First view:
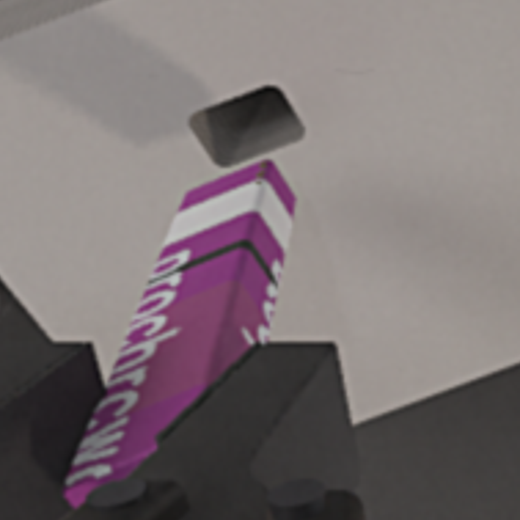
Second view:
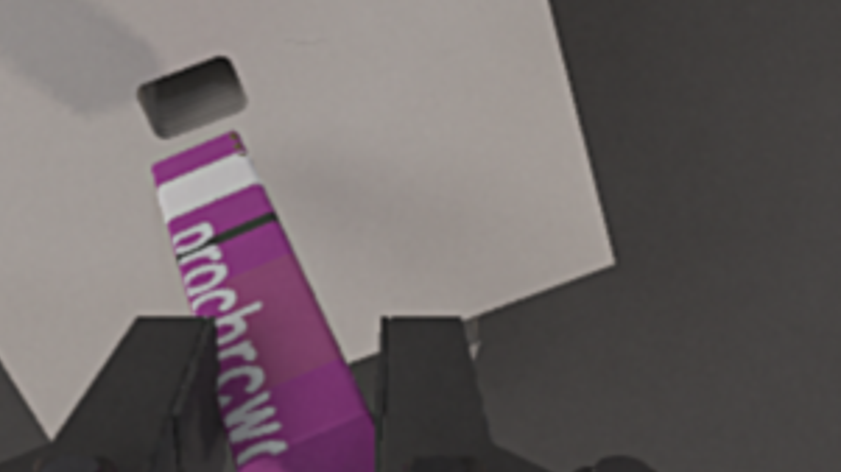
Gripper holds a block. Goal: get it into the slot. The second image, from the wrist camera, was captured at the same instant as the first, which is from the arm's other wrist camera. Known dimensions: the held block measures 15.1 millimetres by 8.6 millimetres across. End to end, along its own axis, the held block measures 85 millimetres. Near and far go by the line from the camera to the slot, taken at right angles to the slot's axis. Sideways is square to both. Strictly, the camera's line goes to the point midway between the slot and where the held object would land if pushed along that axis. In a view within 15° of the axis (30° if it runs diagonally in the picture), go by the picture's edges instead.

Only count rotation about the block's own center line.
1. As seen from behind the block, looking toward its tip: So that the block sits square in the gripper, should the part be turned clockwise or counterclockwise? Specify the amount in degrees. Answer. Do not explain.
Clockwise, 18 deg

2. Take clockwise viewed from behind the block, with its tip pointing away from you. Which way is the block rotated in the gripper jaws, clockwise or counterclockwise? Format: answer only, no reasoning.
Counterclockwise
